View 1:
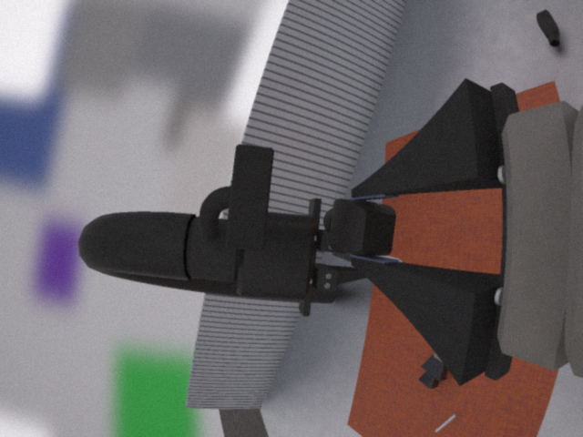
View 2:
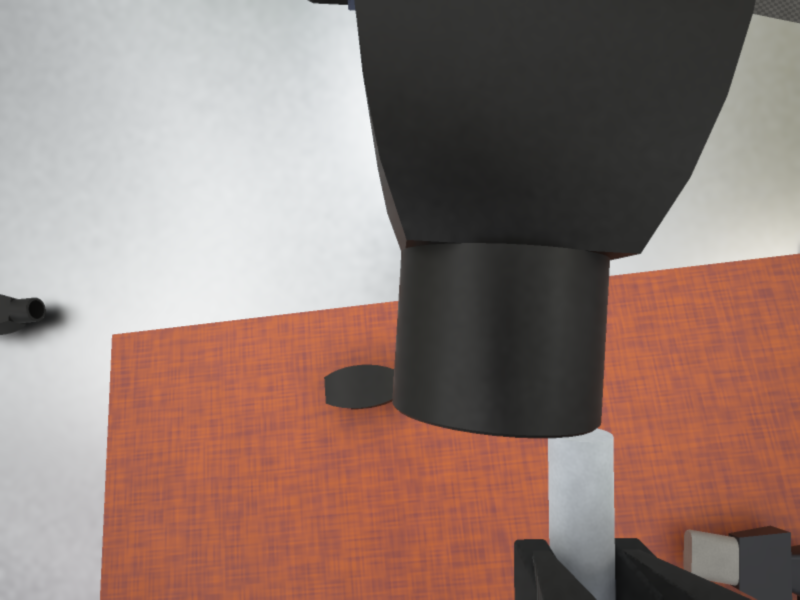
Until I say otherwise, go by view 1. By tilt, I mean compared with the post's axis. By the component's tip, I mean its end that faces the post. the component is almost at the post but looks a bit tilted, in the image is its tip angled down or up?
its tip is angled up.
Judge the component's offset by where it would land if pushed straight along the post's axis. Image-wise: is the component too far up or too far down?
Too far up
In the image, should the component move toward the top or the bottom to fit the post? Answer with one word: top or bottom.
bottom
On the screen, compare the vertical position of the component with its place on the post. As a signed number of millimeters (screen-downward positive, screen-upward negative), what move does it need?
+24 mm
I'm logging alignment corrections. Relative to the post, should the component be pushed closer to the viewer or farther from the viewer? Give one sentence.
It should be pushed farther from the viewer.
